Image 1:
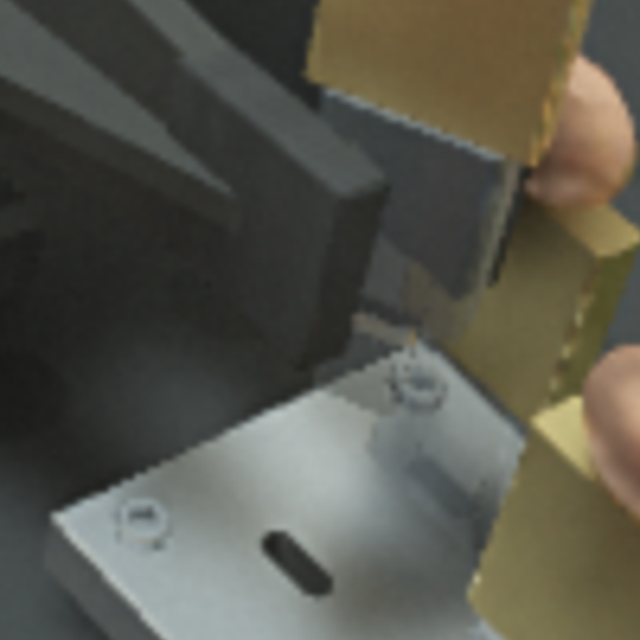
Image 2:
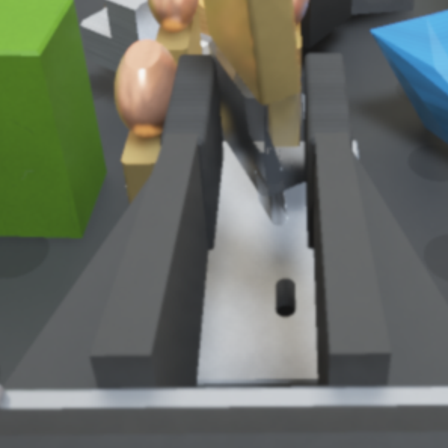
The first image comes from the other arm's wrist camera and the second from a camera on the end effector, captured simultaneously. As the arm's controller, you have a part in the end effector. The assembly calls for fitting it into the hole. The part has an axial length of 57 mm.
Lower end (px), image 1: [355, 394]
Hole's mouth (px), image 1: [297, 563]
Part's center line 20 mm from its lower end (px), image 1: [408, 188]
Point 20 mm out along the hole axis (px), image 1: [342, 400]
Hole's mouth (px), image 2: [285, 297]
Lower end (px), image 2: [273, 209]
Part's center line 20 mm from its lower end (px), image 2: [258, 105]
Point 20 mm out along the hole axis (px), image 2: [284, 206]
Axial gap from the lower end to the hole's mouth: 20 mm
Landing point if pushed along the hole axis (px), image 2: [275, 298]
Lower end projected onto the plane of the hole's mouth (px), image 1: [310, 554]
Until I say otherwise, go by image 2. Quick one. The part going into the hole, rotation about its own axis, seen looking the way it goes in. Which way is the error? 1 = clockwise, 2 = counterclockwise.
2
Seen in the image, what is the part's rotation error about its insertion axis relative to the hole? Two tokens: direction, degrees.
anticlockwise 25
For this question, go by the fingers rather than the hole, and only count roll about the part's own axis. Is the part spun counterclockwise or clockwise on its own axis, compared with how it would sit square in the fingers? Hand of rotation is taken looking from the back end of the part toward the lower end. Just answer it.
Counterclockwise
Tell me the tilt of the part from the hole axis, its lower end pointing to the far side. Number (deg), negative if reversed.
4
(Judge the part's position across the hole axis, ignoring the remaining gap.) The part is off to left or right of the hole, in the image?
Left
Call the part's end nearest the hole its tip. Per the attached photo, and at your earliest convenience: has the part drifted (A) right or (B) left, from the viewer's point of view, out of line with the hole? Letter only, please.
B
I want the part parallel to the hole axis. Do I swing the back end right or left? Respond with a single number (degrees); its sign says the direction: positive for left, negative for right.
-4
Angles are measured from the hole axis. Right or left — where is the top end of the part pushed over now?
It is pushed over to the left.
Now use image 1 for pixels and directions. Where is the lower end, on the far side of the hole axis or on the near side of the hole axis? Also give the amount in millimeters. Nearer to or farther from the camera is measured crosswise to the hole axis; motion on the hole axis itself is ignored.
1 mm to the far side
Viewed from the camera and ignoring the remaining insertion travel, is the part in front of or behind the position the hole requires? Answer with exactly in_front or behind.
behind
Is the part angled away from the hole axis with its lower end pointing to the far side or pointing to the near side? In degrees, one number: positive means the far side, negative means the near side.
-6
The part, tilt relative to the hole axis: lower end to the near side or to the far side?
Near side
